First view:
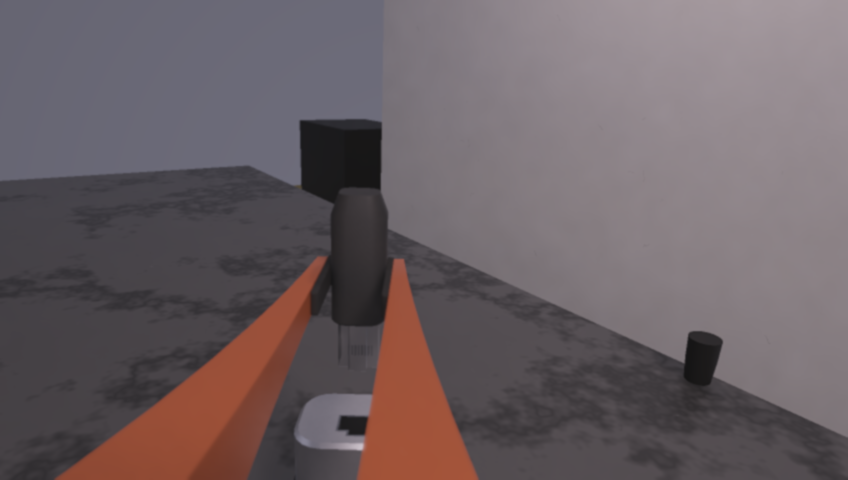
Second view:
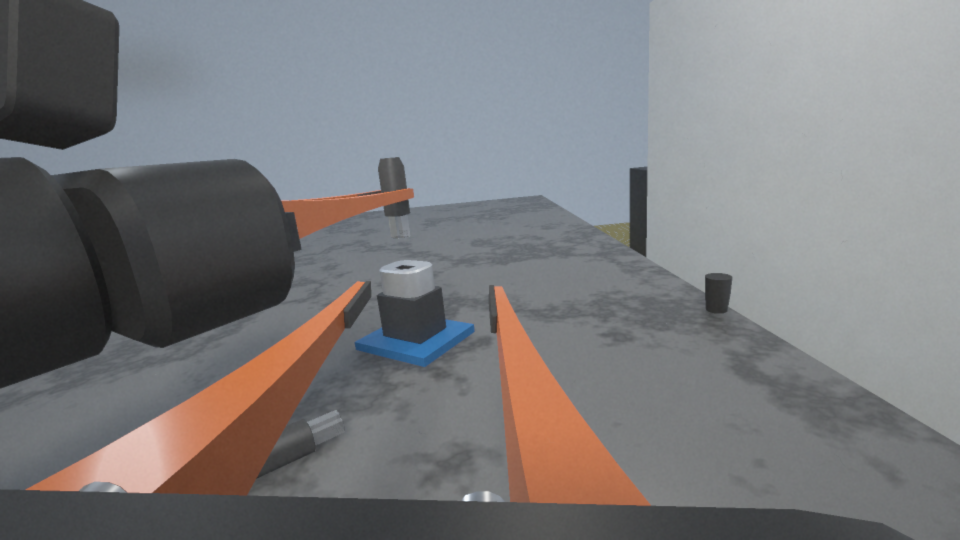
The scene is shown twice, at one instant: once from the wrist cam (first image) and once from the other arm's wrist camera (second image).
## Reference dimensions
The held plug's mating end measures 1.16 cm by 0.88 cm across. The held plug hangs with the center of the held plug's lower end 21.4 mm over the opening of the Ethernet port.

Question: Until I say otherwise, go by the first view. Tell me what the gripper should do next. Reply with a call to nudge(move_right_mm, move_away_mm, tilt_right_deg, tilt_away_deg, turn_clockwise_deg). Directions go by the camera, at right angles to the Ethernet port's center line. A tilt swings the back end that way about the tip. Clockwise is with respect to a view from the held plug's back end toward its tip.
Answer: nudge(0.0, 0.0, 0, 0, 0)
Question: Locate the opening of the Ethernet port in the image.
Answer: [359, 423]
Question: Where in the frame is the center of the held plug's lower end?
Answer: [359, 362]
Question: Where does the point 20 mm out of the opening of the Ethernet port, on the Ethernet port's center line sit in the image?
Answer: [359, 366]
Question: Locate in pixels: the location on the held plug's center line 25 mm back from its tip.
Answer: [359, 284]
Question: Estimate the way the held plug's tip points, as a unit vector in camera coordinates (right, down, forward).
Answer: [-0.04, 0.96, 0.29]
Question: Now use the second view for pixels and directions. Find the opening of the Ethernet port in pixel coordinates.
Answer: [405, 267]
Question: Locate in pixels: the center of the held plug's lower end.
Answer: [400, 236]
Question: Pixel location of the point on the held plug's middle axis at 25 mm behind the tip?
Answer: [395, 199]
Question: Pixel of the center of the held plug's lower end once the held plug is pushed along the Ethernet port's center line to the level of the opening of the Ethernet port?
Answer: [405, 267]
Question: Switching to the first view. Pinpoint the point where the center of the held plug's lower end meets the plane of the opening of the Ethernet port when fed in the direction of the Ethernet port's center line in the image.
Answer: [358, 423]
